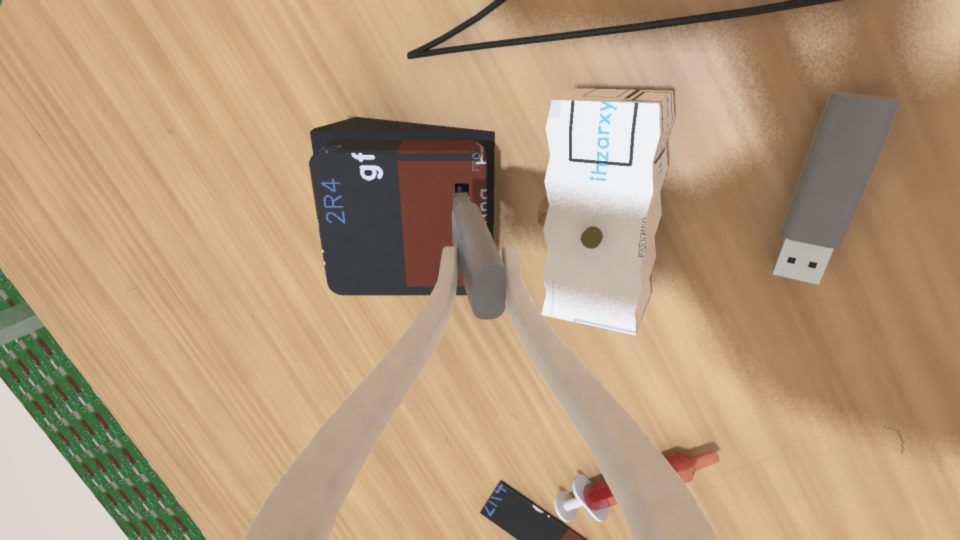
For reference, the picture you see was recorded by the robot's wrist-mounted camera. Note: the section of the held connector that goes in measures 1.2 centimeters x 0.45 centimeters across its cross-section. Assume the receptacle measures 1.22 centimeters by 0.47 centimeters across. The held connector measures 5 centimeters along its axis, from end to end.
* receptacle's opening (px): [462, 201]
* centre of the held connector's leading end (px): [460, 211]
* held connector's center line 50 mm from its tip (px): [489, 291]
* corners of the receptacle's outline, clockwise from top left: [454, 183], [469, 183], [469, 218], [455, 218]
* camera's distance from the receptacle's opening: 17.4 cm
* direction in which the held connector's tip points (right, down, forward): [-0.16, -0.46, 0.88]
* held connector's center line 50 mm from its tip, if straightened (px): [452, 292]
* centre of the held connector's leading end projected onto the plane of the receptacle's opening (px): [461, 195]
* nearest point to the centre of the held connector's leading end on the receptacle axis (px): [460, 217]
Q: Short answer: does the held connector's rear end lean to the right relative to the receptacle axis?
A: yes
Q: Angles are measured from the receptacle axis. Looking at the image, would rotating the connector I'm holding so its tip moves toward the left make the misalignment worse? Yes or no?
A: Yes
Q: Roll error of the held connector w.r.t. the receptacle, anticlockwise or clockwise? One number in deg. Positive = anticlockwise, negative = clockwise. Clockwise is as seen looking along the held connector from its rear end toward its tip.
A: 0
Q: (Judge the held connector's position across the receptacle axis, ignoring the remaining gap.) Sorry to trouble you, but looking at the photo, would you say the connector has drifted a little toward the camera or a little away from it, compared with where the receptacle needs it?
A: toward
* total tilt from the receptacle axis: 9°
